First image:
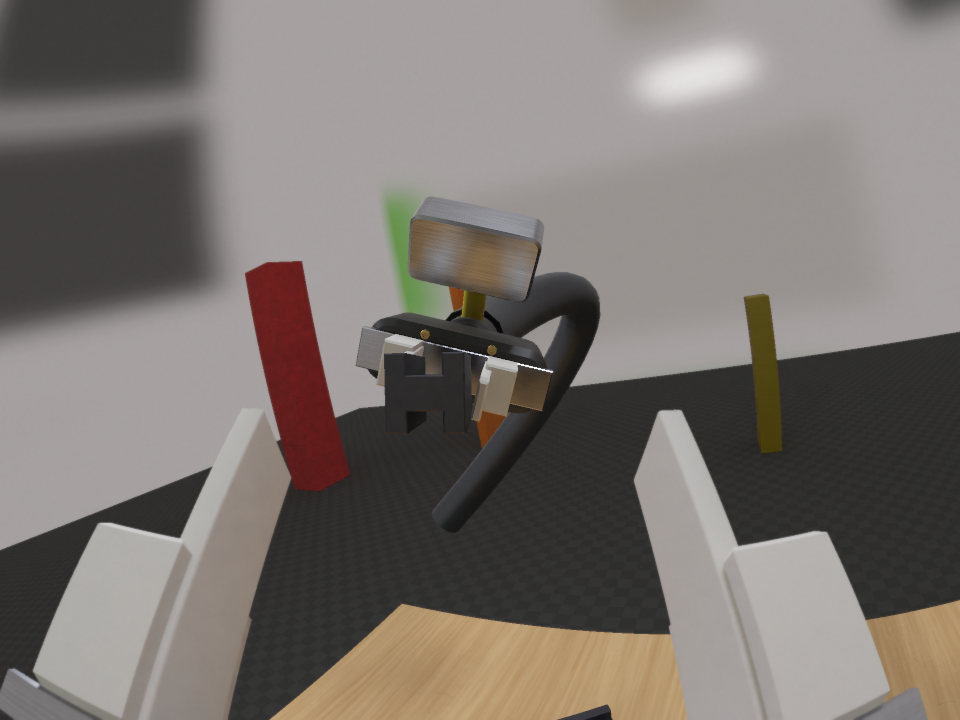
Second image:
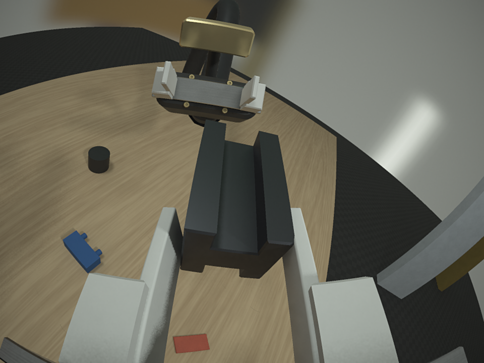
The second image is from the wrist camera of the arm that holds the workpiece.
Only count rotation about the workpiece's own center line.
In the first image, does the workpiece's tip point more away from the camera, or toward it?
Toward

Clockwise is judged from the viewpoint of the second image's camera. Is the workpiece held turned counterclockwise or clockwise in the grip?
Clockwise

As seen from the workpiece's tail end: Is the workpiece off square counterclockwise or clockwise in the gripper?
Clockwise
